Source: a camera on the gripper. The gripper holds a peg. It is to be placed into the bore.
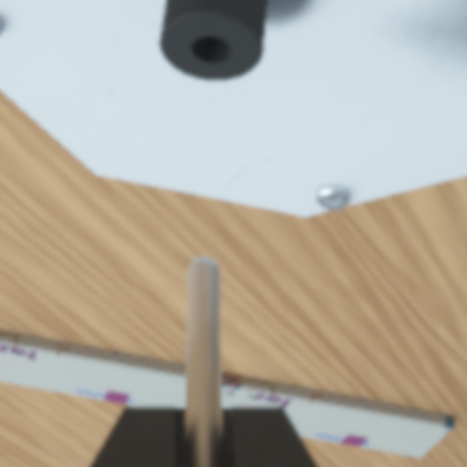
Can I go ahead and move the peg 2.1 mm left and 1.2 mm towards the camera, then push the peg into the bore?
Not yet. Tilt the peg's back end 5 deg left, pivoting on its tip. Then make that move, and push it straight in.
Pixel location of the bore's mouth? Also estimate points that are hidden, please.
[211, 49]
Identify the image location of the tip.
[203, 259]
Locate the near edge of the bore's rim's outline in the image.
[212, 36]
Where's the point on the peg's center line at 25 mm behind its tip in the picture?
[203, 445]
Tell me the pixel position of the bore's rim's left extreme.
[191, 47]
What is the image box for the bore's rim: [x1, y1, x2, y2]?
[190, 36, 231, 62]
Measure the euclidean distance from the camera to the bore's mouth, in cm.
16.9 cm
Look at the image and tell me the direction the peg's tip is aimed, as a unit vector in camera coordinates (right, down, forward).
[0.00, -0.89, 0.45]
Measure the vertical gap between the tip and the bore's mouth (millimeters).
33.5 mm
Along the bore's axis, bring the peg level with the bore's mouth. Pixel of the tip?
[225, 56]
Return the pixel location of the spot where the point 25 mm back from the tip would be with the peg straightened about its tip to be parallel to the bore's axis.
[184, 445]
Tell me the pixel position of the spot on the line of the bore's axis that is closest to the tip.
[187, 252]
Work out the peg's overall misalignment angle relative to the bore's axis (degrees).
5 deg
